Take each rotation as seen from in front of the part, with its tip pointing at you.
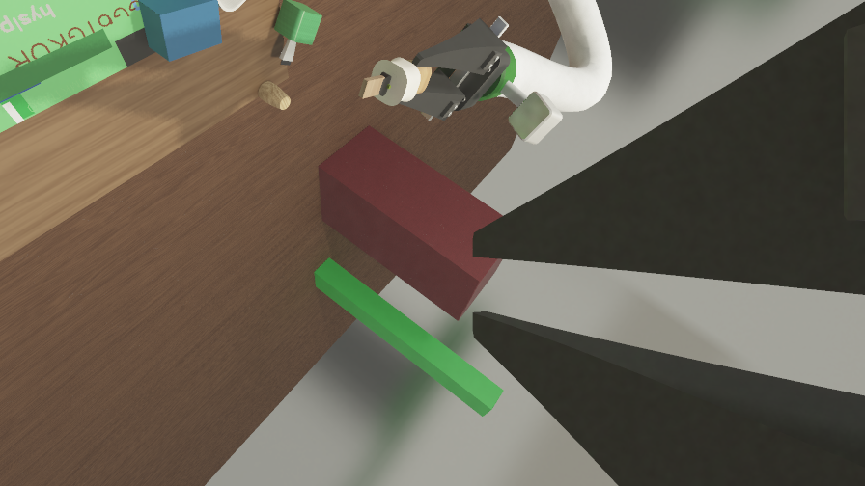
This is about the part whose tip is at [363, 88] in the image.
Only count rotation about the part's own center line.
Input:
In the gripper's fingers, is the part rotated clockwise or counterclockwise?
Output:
counterclockwise
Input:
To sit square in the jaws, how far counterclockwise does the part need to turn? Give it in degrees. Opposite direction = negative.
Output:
-16
